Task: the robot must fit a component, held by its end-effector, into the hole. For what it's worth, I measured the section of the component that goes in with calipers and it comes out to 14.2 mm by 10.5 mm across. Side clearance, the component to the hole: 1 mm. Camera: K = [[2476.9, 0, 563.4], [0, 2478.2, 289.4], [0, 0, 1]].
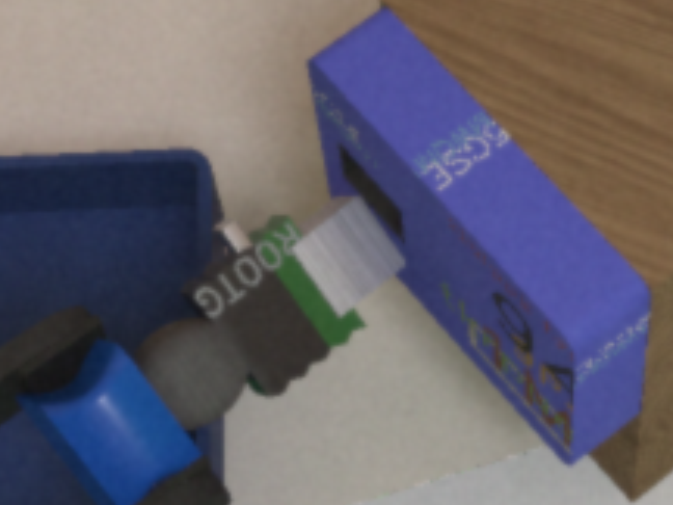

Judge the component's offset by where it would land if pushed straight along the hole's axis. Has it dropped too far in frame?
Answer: Yes
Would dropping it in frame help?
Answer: No
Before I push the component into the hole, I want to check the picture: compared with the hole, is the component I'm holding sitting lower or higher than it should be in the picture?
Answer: lower
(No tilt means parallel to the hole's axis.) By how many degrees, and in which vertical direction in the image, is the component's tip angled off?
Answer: 1.8° up
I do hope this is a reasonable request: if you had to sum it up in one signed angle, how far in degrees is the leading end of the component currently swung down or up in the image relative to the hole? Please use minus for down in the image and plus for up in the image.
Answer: +1.8°
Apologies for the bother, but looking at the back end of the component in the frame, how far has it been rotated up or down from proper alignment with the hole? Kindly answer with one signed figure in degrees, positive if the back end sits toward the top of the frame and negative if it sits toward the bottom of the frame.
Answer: -1.8°
